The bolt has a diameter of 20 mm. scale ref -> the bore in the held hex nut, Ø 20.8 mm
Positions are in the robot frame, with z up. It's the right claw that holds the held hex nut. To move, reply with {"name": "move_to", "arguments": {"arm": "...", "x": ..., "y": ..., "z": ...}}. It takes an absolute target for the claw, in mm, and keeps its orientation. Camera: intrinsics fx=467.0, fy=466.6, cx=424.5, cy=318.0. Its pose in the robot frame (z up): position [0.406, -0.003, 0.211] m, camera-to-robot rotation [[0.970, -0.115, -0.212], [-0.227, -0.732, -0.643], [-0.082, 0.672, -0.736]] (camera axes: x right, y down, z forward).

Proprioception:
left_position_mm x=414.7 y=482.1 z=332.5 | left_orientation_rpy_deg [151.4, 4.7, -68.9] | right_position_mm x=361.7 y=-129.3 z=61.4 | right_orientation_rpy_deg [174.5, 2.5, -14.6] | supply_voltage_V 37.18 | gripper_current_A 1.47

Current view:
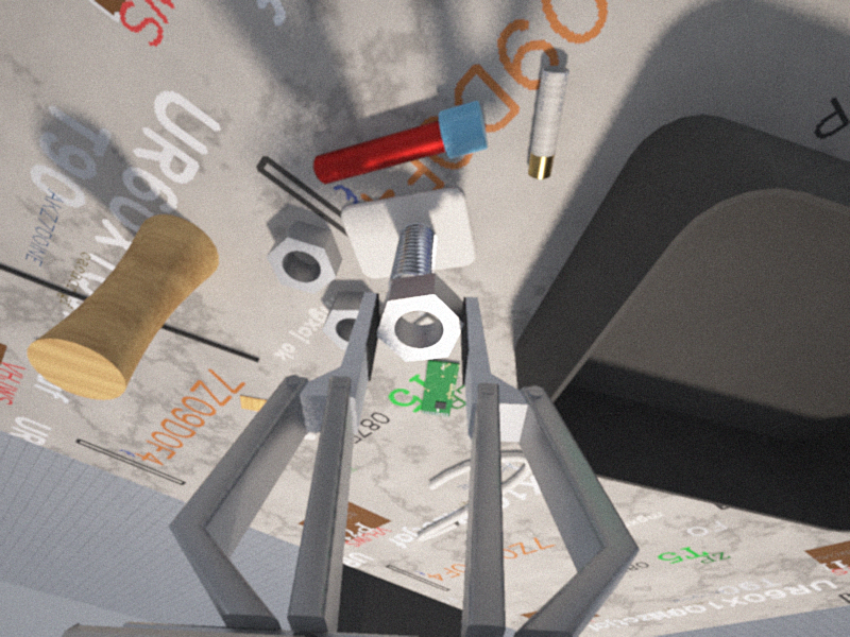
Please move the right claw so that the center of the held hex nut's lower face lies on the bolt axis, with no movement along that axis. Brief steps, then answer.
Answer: Now at x=361.7 y=-129.3 z=61.4
Move by x=-5.8 y=2.5 z=0.0
x: 361.7 - 5.8 = 355.9
y: -129.3 + 2.5 = -126.8
z: 61.4 + 0.0 = 61.4
Final answer: {"name": "move_to", "arguments": {"arm": "right", "x": 355.9, "y": -126.8, "z": 61.4}}
